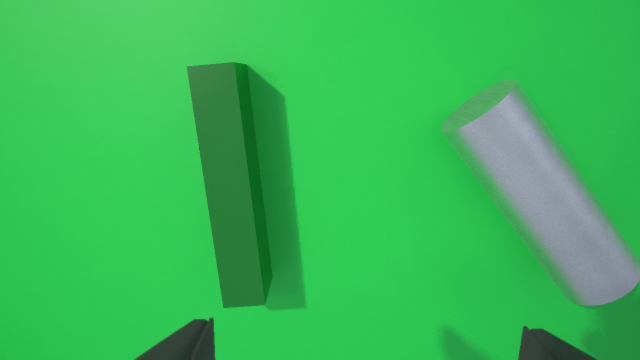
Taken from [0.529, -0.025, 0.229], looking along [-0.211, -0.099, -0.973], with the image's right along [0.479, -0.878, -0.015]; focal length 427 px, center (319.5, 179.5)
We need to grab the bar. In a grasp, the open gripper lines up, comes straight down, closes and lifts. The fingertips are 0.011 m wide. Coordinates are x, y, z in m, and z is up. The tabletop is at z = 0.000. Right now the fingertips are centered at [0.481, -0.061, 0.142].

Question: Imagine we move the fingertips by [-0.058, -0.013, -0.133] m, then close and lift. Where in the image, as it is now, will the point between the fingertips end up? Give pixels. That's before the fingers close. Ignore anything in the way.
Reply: [313, 290]

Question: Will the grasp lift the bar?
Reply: No

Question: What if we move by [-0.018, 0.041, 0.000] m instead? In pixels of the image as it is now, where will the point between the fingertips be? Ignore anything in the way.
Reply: [171, 327]
